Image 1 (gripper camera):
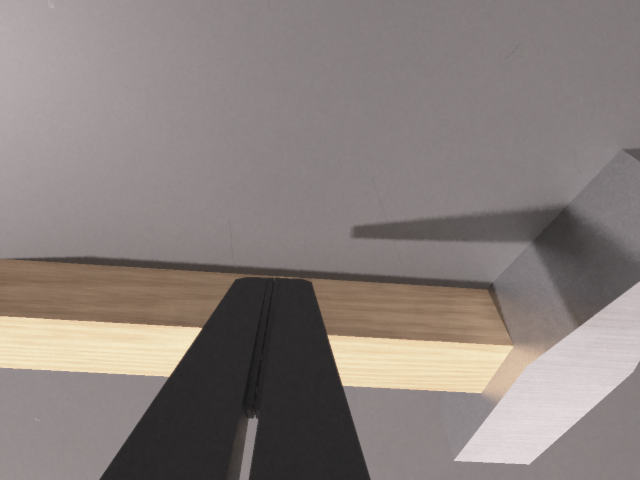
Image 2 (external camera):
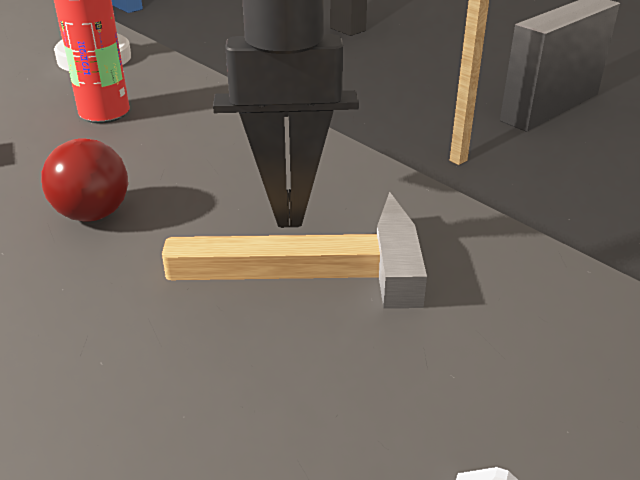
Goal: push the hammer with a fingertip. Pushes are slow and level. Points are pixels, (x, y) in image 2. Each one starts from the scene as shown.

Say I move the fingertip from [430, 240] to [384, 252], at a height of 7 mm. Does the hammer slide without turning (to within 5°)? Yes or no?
No

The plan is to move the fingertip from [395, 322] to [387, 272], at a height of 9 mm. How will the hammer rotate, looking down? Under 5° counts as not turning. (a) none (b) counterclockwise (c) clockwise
a

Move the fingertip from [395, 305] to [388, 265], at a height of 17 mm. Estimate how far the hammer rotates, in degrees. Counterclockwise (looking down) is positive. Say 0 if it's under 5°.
0

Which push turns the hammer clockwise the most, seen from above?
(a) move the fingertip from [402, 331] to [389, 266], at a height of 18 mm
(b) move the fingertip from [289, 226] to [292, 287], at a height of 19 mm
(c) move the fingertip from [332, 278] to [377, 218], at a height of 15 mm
(c)

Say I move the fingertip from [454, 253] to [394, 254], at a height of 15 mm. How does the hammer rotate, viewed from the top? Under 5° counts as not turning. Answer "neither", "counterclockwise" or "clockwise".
neither

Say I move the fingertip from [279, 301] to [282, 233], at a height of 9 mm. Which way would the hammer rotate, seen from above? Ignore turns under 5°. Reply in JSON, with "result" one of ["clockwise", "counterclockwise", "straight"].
{"result": "clockwise"}

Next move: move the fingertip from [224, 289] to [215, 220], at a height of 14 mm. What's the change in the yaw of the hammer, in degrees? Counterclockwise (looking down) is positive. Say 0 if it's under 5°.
-25

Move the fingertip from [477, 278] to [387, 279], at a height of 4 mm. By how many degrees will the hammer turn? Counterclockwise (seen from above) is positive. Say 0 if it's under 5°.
-32
